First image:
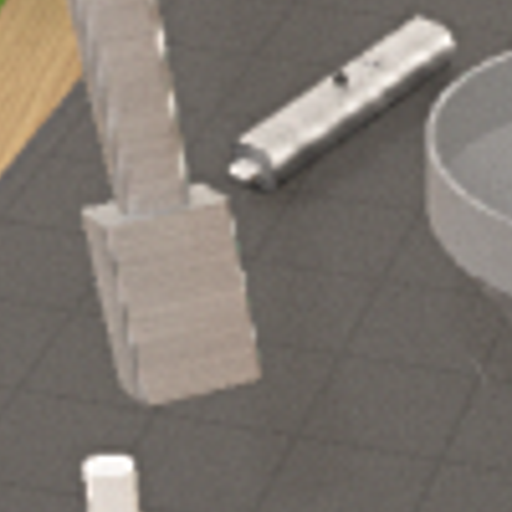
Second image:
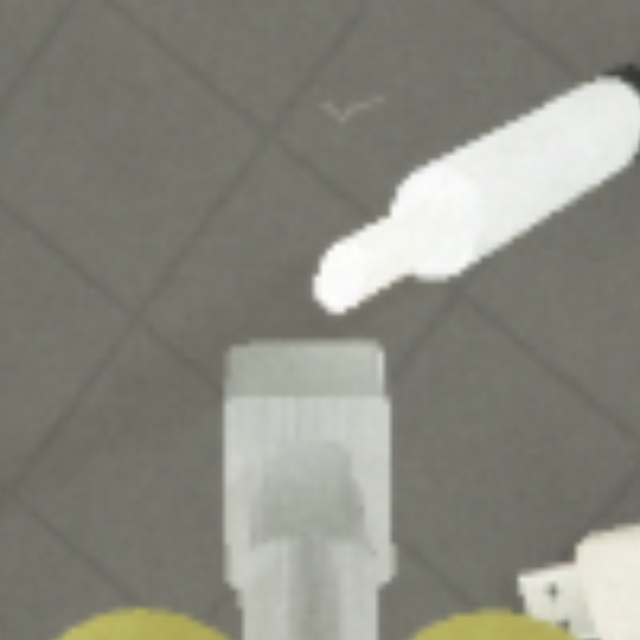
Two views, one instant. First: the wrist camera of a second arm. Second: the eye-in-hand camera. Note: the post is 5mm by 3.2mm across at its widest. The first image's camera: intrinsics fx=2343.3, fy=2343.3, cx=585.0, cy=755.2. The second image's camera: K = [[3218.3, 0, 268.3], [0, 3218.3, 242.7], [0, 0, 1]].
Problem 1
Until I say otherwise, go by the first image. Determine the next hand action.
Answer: Tilt the grasped part's tail end 5° right and 19° towards the camera, pivoting on its leading end. Twist it 22° clockwise, as seen from its tail end. Shift the grasped part 9 mm left and 2 mm towards the camera. Then push it straight on.

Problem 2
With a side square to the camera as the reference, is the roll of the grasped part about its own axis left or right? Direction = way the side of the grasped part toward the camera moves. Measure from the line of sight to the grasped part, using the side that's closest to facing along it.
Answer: Right
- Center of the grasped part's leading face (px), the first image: [191, 383]
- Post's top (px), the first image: [108, 465]
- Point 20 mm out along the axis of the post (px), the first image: [86, 298]
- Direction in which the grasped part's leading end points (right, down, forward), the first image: [0.13, 0.89, 0.44]
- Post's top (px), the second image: [341, 277]
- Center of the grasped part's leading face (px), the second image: [306, 430]
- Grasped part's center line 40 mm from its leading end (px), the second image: [309, 582]
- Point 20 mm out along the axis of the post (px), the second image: [243, 333]
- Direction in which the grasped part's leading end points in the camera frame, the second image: [0.01, -0.16, 0.99]
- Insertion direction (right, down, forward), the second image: [0.34, -0.17, 0.92]
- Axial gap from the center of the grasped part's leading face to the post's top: 8 mm
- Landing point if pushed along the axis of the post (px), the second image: [342, 405]
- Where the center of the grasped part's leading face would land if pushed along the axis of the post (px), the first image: [197, 445]

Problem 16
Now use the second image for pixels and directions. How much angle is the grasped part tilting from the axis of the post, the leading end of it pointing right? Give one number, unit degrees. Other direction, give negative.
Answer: -20

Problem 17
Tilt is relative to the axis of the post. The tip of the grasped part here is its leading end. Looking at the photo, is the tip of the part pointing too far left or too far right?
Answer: It's pointing too far left.

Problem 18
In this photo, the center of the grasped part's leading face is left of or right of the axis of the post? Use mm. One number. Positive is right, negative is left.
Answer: 0

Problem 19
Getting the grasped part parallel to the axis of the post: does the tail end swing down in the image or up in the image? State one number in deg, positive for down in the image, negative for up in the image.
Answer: 1
